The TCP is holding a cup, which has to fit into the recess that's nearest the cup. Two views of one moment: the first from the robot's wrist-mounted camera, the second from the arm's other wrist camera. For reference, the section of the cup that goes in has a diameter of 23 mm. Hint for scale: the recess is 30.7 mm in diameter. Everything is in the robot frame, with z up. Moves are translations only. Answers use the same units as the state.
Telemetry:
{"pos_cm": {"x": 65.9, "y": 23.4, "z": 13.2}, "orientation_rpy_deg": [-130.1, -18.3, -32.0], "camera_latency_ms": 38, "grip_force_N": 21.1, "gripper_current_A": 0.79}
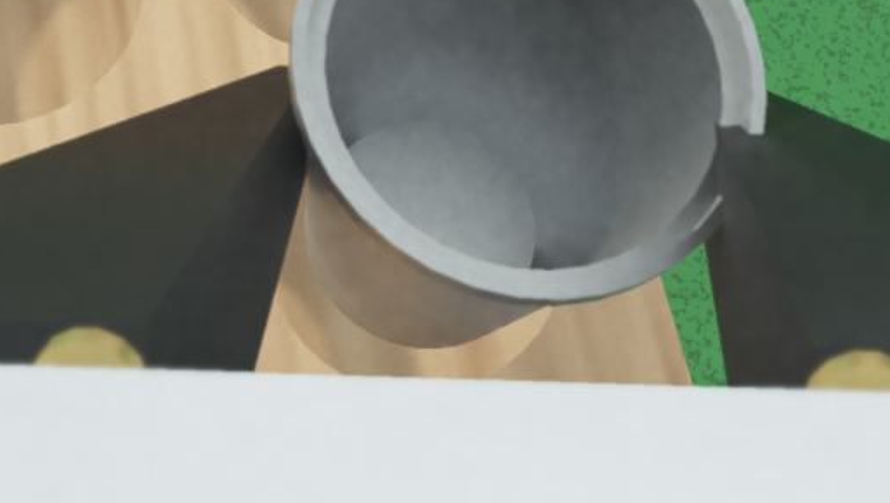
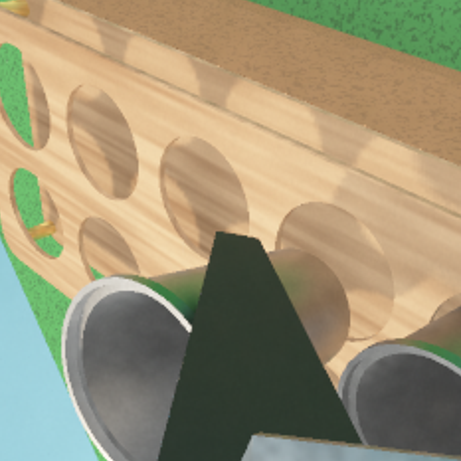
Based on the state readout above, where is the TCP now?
{"x": 65.9, "y": 23.4, "z": 13.2}
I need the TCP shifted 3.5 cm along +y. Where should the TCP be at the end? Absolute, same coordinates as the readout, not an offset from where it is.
{"x": 65.9, "y": 26.9, "z": 13.2}
